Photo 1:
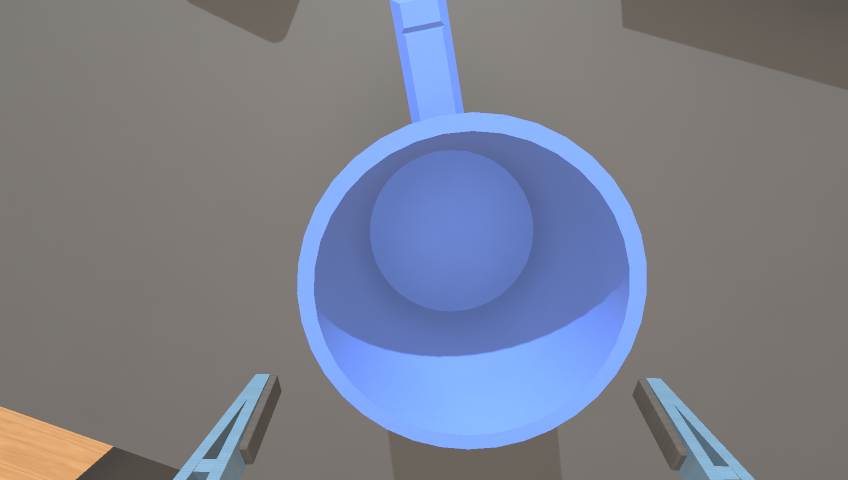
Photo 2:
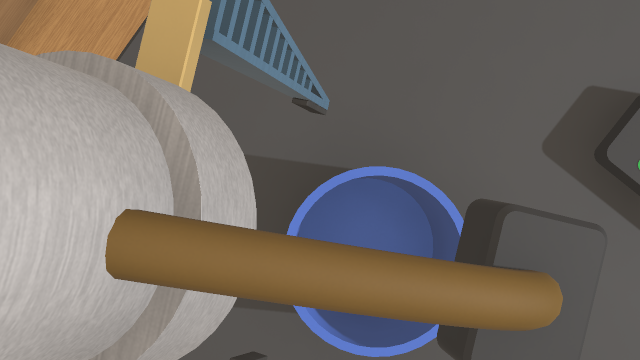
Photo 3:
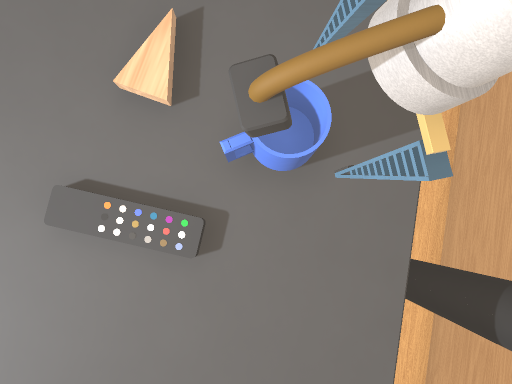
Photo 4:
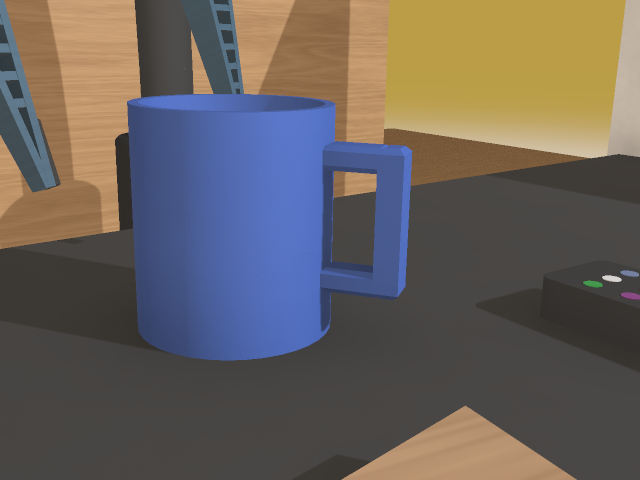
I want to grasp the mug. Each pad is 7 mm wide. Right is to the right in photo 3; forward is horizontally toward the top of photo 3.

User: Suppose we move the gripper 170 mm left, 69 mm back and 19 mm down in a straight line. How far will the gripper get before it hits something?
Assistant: All the way
